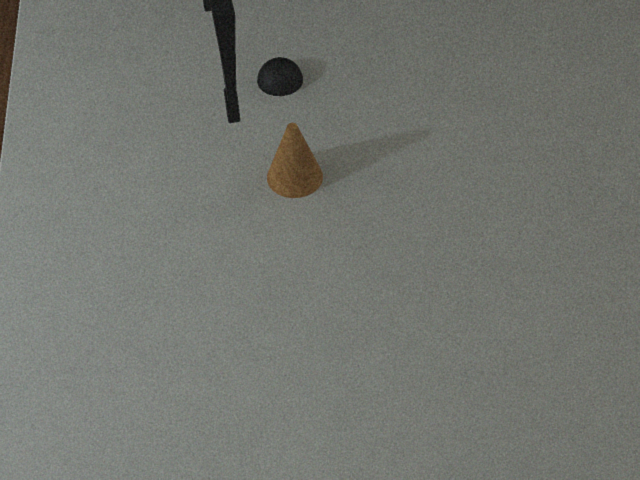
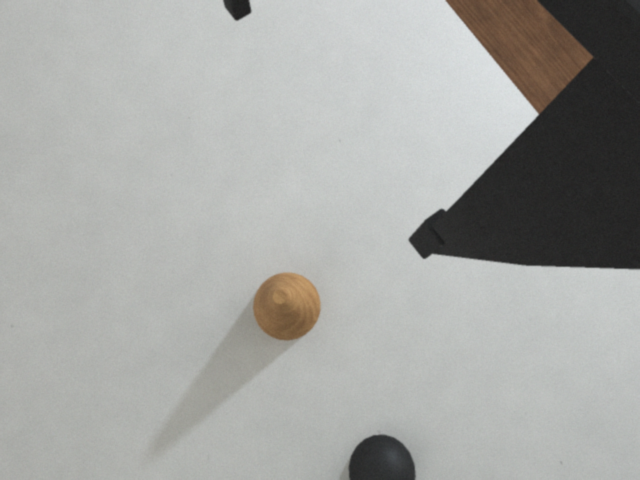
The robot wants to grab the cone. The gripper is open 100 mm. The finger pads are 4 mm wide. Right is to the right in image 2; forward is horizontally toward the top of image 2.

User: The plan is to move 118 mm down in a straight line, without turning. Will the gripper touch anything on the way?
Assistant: No.
